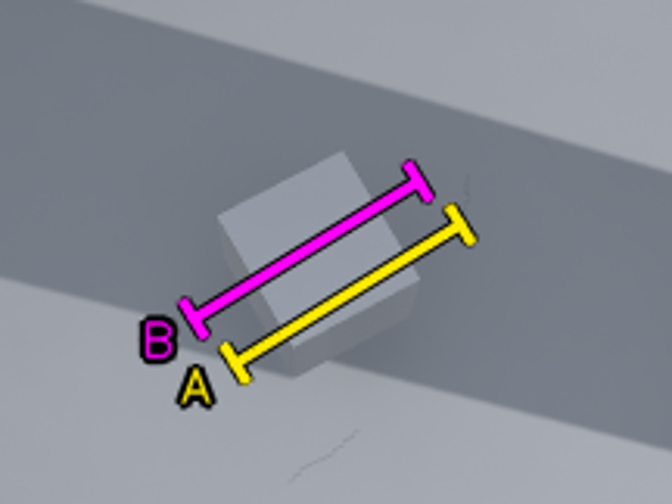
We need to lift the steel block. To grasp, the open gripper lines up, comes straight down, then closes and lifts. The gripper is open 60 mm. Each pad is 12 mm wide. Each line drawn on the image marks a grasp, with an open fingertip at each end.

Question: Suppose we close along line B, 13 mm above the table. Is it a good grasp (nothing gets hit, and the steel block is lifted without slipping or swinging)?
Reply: Yes
